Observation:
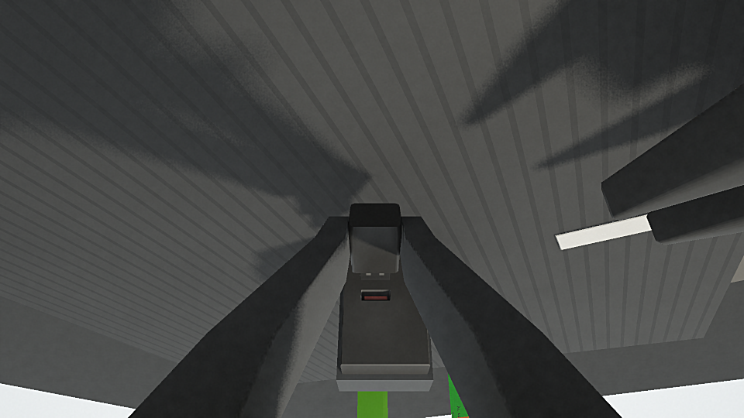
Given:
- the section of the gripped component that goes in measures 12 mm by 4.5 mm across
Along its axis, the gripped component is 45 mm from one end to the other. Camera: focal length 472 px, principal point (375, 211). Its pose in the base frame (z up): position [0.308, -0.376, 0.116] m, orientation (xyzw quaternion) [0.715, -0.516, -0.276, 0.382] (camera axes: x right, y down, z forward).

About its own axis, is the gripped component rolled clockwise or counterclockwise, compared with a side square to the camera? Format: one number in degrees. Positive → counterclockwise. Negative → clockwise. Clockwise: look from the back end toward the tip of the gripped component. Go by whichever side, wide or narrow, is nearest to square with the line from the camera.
0
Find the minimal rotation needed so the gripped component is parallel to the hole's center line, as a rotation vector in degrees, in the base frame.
[0, 0, 0]
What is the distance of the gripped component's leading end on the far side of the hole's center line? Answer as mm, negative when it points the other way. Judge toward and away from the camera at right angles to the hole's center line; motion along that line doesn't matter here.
+3.8
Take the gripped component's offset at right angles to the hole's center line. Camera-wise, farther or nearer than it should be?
Farther
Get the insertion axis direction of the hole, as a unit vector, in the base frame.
[-0.95, -0.31, 0.00]
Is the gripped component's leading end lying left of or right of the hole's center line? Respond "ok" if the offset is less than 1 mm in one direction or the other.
ok
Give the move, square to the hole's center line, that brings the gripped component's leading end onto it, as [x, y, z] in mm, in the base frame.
[0.1, -0.3, 3.8]
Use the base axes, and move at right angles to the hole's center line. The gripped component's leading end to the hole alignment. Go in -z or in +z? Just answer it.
+z
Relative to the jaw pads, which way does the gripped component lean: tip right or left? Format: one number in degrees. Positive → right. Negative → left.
0
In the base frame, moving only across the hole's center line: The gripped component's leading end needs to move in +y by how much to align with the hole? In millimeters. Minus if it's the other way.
-0.3
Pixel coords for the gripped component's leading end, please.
(375, 275)
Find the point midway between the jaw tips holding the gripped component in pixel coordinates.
(375, 236)
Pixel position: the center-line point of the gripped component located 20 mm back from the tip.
(375, 252)
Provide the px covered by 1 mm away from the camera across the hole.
2.2
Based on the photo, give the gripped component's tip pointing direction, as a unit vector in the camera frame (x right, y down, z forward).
[0.00, 0.56, 0.83]
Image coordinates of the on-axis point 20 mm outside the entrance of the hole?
(375, 274)
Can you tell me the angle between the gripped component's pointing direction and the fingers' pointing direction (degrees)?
48
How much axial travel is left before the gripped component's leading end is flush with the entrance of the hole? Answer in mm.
11.3 mm
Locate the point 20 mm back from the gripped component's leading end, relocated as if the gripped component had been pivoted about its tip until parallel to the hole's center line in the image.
(375, 252)
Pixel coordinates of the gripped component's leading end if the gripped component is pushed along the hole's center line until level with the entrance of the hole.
(375, 287)
